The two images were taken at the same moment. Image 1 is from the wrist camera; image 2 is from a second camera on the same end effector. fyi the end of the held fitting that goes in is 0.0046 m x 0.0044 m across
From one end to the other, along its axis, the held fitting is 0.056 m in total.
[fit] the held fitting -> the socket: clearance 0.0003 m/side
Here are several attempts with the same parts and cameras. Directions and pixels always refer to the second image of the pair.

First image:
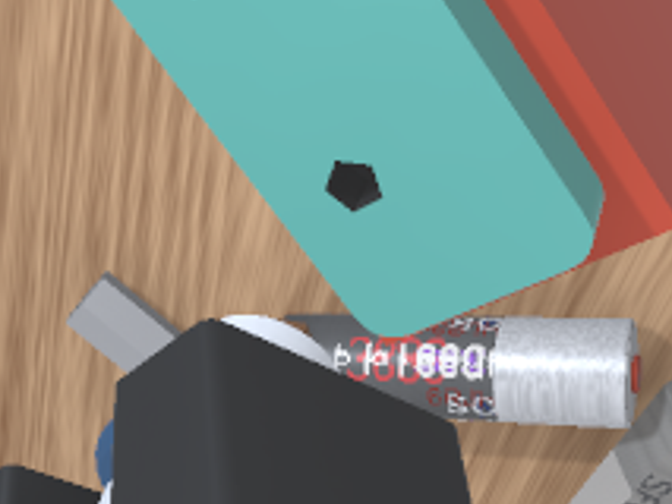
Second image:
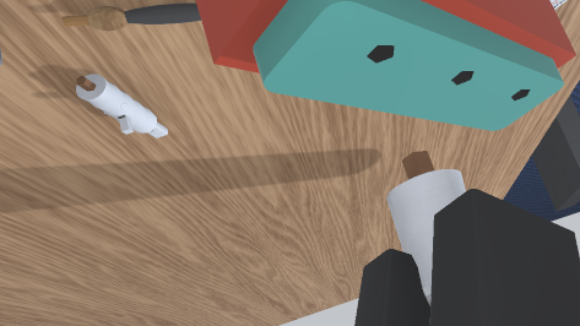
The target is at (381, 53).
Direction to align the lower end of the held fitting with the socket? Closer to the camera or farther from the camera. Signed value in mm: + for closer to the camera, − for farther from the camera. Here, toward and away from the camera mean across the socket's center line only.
-1.3
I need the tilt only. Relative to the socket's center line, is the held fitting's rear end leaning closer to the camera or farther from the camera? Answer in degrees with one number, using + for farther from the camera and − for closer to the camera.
0

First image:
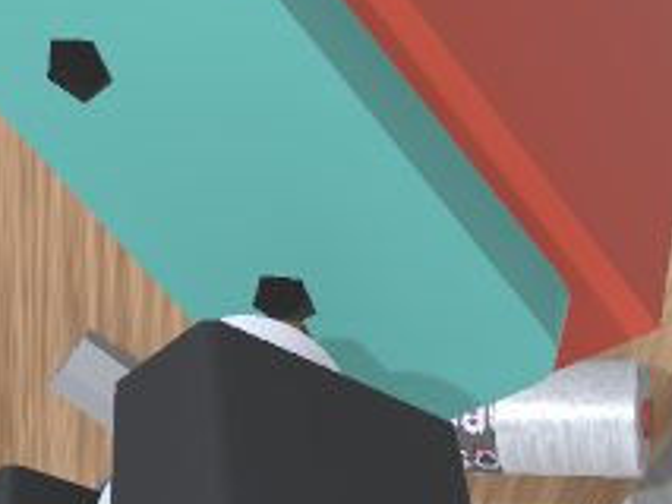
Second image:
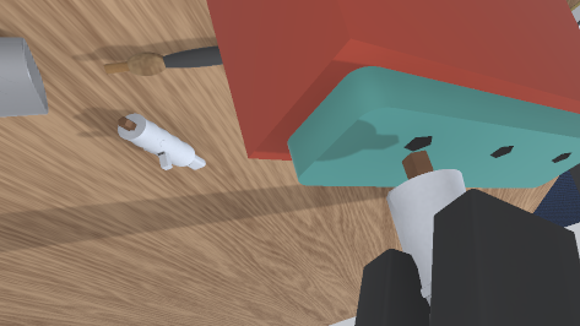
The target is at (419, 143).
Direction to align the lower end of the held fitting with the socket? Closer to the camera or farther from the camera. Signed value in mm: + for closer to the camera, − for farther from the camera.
-1.5
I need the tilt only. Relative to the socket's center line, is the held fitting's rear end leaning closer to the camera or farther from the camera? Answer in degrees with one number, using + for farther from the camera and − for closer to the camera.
1

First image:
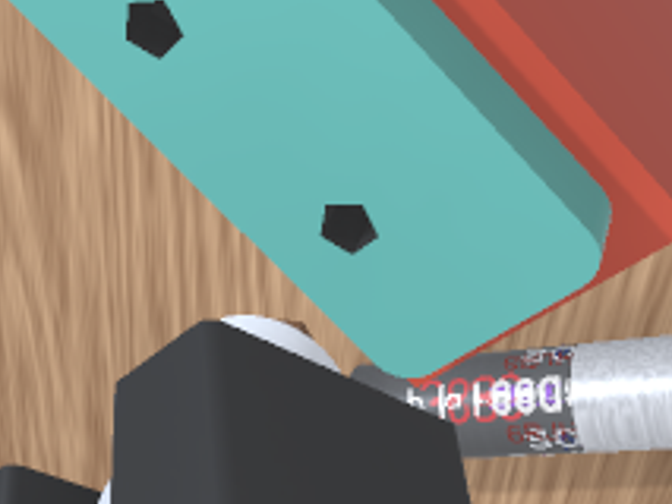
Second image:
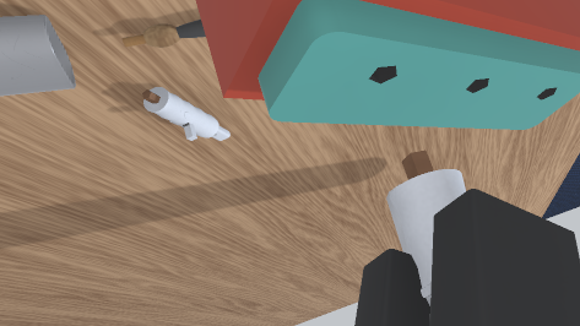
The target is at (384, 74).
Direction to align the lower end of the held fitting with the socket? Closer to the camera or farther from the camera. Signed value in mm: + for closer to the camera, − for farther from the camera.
0.0
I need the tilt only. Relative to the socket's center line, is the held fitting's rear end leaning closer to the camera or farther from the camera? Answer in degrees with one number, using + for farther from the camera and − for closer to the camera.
0

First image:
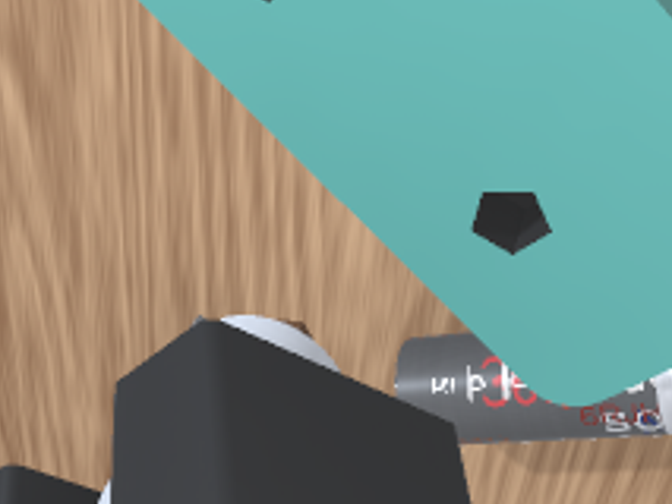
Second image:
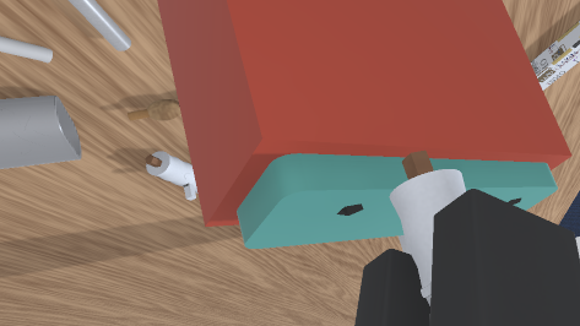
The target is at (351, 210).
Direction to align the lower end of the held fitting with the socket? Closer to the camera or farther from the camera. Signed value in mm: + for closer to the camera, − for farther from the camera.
-15.7
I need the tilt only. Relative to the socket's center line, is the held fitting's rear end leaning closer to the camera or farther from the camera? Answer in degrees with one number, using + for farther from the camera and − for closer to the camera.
2

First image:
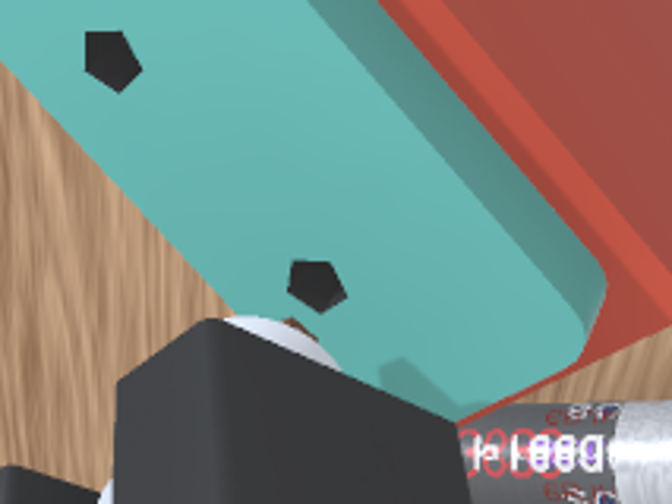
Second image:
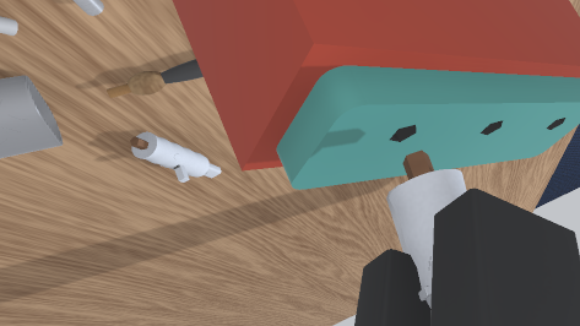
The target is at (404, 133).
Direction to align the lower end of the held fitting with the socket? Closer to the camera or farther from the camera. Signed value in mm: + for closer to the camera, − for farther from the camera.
-1.7
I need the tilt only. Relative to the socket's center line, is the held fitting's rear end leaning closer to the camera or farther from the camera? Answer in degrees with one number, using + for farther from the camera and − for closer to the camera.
-1
